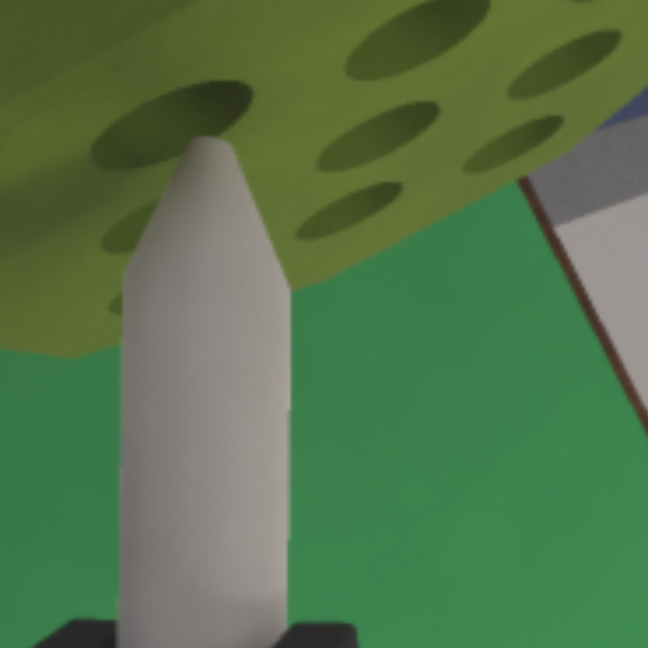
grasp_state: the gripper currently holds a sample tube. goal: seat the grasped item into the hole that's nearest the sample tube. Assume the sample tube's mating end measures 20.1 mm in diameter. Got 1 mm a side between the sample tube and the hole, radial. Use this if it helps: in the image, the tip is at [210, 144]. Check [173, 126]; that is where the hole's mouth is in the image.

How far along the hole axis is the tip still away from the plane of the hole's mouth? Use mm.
4 mm

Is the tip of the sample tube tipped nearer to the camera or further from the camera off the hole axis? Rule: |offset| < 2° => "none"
further

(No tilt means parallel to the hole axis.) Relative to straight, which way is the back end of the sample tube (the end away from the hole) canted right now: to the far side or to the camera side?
Camera side

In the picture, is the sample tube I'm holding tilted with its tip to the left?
No

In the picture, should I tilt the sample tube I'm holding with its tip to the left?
Yes

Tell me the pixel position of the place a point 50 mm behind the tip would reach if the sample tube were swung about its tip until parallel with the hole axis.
[403, 496]

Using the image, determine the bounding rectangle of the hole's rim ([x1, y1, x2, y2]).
[89, 79, 253, 170]

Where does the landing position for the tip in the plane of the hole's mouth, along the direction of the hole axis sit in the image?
[194, 115]

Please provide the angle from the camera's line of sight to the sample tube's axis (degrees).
70.9°

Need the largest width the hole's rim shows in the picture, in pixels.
176 px

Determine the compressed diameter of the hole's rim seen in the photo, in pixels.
63 px
